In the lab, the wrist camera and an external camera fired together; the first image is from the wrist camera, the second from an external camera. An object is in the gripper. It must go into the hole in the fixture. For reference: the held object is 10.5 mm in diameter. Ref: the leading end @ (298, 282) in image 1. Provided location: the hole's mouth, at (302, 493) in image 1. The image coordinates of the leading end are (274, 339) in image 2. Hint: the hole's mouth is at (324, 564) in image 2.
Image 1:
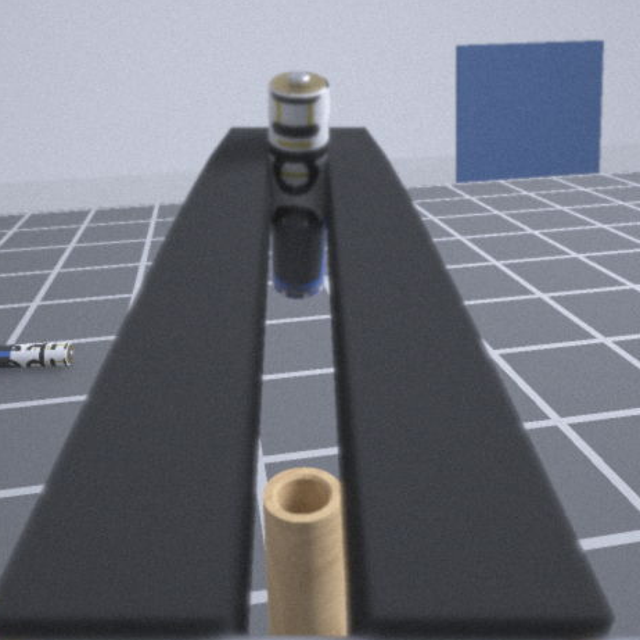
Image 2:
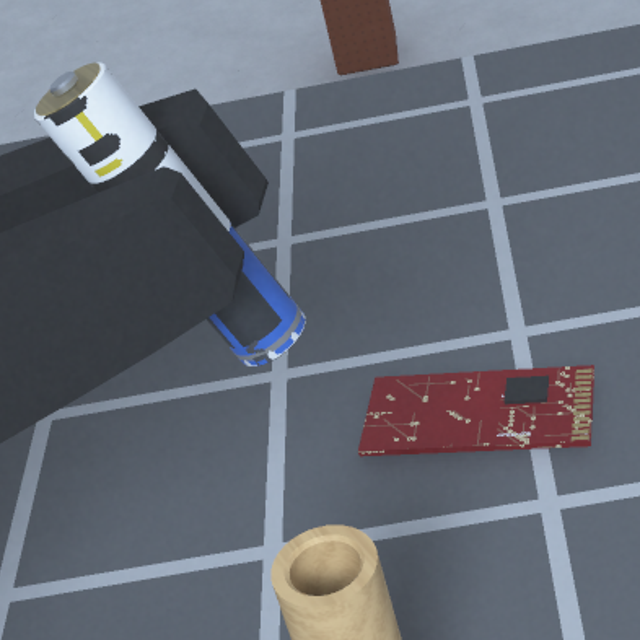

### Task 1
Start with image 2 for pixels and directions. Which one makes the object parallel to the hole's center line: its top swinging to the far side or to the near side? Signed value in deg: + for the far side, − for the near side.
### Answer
-6

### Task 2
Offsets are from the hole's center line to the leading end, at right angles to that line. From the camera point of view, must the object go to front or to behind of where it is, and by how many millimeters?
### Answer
To behind, 1.6 mm

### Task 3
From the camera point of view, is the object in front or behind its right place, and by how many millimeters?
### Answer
In front, 1.6 mm
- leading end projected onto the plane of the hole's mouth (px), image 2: (342, 566)
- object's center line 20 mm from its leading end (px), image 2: (186, 232)
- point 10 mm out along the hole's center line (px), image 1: (301, 448)
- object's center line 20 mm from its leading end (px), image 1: (298, 200)
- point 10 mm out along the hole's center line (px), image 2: (309, 518)
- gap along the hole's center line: 44.2 mm

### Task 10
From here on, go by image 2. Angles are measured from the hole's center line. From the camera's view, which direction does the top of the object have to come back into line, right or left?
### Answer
Right

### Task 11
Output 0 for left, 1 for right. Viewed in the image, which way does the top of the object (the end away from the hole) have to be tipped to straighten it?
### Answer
1
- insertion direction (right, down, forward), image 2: [0.18, 0.80, 0.57]
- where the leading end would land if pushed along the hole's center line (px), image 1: (305, 483)

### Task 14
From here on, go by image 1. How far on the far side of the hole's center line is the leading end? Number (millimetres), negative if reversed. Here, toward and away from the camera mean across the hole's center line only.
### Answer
+3.0
